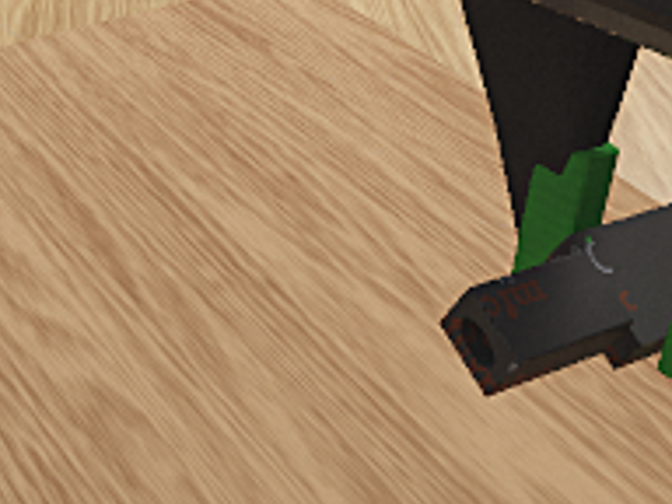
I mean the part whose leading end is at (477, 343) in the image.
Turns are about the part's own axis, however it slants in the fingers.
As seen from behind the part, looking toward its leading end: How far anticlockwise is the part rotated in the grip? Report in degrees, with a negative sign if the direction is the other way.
29
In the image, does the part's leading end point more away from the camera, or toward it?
toward
